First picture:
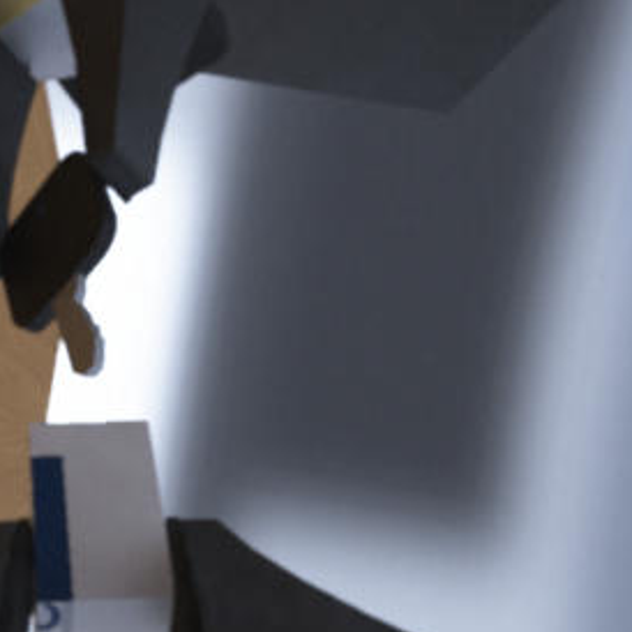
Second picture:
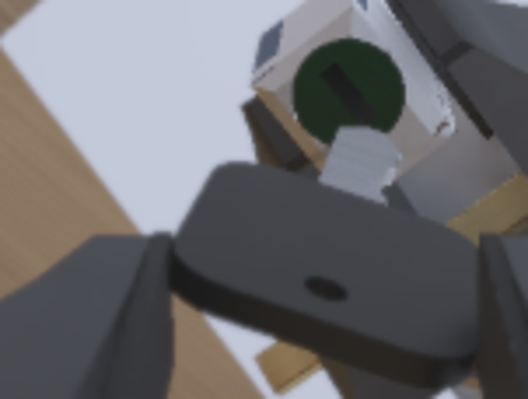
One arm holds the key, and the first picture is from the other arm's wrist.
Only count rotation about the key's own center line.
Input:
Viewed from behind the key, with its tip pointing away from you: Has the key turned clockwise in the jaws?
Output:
Yes
